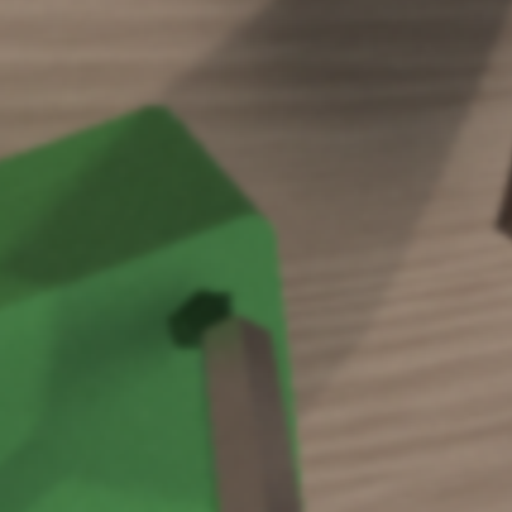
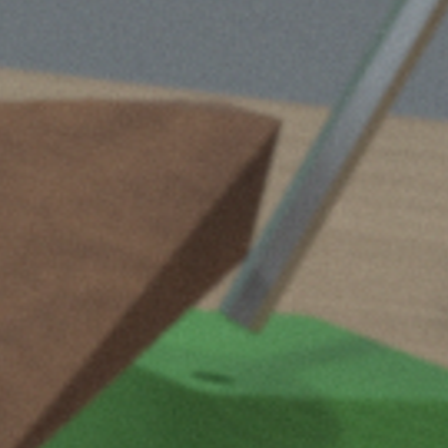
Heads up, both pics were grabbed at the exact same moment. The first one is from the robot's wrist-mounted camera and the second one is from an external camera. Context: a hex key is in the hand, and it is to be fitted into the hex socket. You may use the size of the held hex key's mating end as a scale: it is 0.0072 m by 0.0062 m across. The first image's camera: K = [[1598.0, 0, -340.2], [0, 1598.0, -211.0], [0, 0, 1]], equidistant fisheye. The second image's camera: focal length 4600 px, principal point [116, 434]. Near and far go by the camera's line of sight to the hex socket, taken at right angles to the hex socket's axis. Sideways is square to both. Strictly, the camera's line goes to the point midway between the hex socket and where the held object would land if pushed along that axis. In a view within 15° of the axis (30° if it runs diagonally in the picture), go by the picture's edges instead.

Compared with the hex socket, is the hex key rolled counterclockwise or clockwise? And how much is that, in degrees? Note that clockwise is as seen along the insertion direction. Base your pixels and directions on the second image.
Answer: clockwise, 13 degrees
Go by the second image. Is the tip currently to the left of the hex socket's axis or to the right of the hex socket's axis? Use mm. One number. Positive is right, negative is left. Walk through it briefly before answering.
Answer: Tip at [237, 323], hex socket at [213, 378]
Gap along the axis ≈ 8.8 mm
Pushed straight in, it lands at [227, 383]
Its miss has a component of 14.3 px right
Scale that way ≈ 7.0 px/mm
Offset = 14.3 / 7.0 = 2.0 mm
Answer: 2.0
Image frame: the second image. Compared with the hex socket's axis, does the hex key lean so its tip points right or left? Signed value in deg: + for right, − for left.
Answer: -21
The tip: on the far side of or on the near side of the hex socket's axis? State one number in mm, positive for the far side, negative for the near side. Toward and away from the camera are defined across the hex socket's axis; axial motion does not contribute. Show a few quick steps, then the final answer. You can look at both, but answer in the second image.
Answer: The second image: tip at [237, 323], hex socket at [213, 378]
The first image: tip at [234, 345], hex socket at [201, 320]
Let g be the gap along the axis, d the offset away from the second image's camera, and s the offset to the right in the second image
s ≈ 2.0 mm
In the second image it looks 8.2 mm out along the axis: 0.98 g + 0.18 d = 8.2
In the first image it looks 1.0 mm across the axis (right is positive): -0.84 d - 0.55 s = 1.0
Solving: g = 8.8 mm, d = -2.5 mm
Answer: -2.5
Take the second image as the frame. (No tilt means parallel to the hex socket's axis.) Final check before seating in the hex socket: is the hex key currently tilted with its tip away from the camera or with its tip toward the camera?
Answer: It is tilted with its tip 4° toward the camera.
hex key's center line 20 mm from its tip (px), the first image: [252, 476]
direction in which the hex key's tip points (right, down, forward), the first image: [0.25, -0.20, 0.95]
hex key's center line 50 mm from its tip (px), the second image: [414, 17]
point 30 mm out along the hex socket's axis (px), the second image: [247, 172]
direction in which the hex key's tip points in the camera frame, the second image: [-0.50, 0.86, 0.12]
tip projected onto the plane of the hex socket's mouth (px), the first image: [196, 294]
